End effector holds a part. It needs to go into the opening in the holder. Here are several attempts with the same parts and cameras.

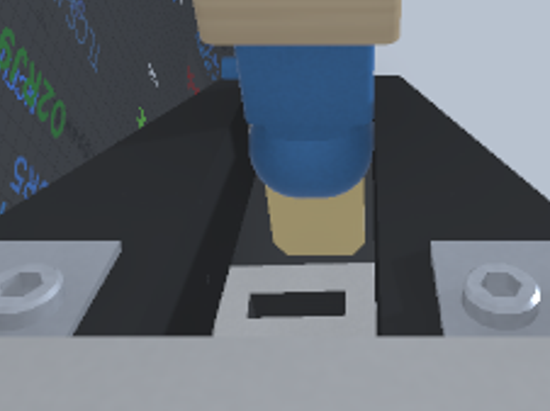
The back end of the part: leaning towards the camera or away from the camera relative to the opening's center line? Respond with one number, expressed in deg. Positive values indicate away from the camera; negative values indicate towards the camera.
2
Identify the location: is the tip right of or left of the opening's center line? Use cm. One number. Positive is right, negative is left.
0.54
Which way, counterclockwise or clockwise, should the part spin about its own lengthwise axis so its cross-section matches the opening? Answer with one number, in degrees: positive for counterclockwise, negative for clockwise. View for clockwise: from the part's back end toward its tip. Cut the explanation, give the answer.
1
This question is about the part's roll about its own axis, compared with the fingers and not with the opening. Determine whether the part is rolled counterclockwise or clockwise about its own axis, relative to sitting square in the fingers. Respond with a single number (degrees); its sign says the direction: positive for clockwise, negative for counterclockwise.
0
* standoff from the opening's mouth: 1.07 cm

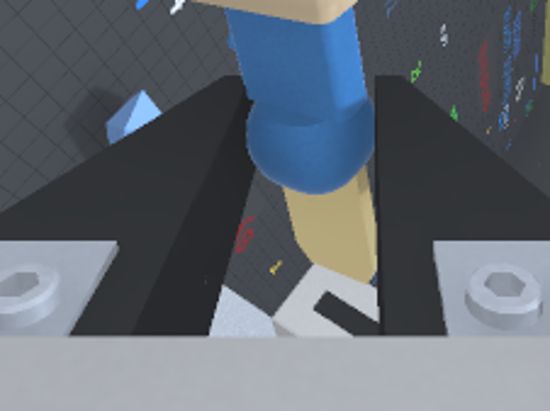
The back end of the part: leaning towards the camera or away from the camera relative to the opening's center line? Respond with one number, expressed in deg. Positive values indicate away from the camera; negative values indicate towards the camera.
15
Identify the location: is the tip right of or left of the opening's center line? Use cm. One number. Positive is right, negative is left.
-0.11
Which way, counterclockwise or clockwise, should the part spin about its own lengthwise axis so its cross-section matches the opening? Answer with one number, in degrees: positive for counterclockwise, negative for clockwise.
-3
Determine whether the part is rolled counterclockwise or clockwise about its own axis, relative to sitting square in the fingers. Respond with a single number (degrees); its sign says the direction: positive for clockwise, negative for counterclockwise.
32
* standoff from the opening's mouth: 2.34 cm

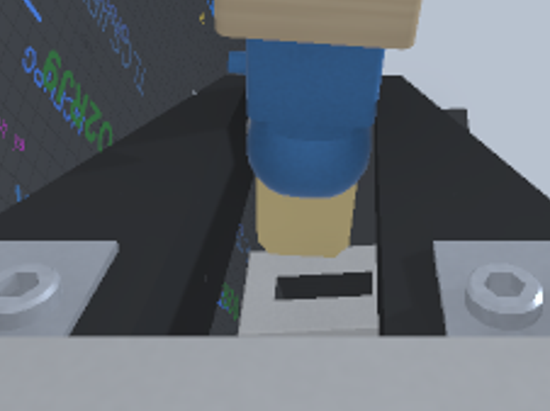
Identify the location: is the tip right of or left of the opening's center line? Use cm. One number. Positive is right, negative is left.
-0.20
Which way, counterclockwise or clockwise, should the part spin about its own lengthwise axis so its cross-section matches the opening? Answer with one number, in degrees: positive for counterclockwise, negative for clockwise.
0
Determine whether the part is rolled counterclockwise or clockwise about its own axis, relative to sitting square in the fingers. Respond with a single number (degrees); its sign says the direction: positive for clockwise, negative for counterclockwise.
0
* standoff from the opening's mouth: 0.76 cm

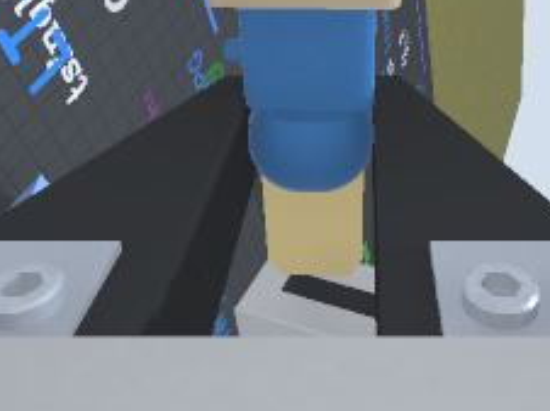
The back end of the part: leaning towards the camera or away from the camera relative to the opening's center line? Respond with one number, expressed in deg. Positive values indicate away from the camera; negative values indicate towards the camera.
-1
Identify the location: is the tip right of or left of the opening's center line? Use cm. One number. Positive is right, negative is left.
-0.23
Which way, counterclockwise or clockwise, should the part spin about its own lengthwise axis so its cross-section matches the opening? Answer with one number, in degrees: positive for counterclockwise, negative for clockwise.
-21
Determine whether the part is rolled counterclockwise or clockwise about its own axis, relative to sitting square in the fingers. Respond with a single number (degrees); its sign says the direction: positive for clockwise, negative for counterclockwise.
0
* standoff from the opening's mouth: 0.43 cm

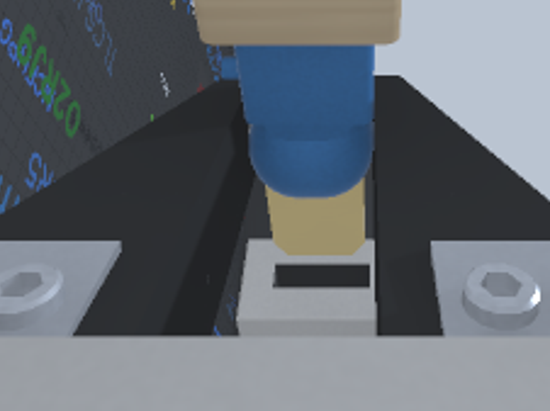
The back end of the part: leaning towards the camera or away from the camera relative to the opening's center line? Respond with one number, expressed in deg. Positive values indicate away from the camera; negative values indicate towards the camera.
0
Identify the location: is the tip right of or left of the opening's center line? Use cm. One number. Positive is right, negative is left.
0.00
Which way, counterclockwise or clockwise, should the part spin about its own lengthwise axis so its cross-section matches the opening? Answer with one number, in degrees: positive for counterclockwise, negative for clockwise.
0
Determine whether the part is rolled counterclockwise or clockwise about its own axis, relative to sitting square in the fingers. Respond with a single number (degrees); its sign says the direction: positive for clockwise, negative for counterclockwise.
0
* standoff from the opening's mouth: 0.79 cm

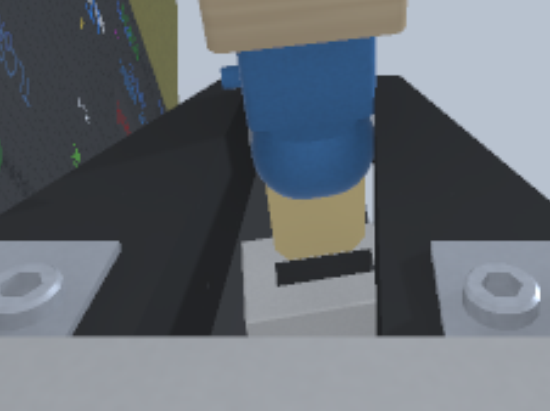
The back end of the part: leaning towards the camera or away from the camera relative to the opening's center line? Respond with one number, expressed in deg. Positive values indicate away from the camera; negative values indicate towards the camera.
0
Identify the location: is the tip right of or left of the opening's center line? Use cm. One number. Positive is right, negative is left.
-0.06
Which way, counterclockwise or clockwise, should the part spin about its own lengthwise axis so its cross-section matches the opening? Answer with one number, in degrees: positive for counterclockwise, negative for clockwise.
0
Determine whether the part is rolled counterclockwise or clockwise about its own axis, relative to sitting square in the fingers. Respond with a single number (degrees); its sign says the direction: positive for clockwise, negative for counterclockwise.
-10
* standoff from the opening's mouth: 0.48 cm

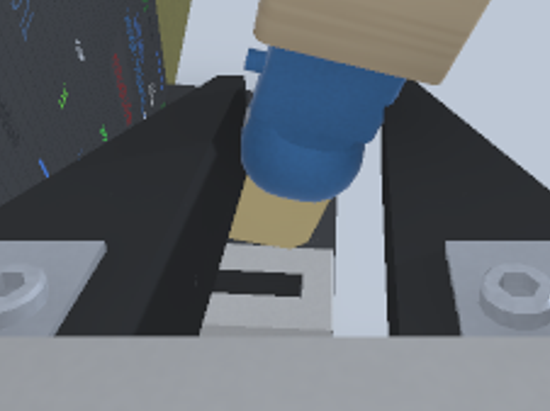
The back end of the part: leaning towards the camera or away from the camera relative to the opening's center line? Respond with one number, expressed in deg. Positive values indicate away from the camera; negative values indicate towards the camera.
-2
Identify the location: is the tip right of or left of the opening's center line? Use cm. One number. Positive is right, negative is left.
0.02
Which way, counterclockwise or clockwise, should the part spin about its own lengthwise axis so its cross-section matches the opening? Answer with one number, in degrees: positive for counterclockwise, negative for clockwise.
2
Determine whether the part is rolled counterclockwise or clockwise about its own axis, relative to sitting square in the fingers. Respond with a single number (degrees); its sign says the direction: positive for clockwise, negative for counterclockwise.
1
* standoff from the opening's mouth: 1.17 cm

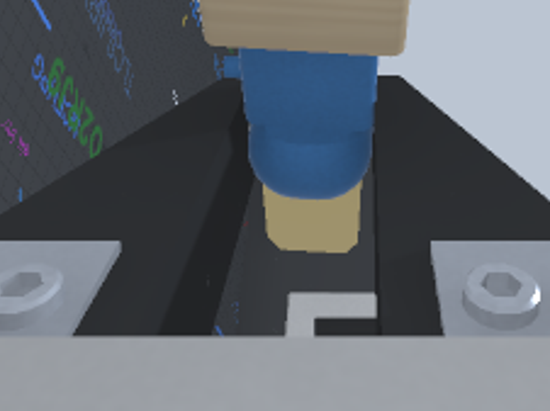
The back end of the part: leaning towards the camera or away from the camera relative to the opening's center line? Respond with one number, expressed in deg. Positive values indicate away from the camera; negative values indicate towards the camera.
-1
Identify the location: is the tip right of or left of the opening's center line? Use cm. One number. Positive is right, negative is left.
-0.76
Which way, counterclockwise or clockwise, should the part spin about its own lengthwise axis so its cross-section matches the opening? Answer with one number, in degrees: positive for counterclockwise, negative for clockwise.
3
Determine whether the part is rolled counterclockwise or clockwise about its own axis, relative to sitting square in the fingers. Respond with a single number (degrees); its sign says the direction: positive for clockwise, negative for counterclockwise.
3
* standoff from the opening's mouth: 2.98 cm
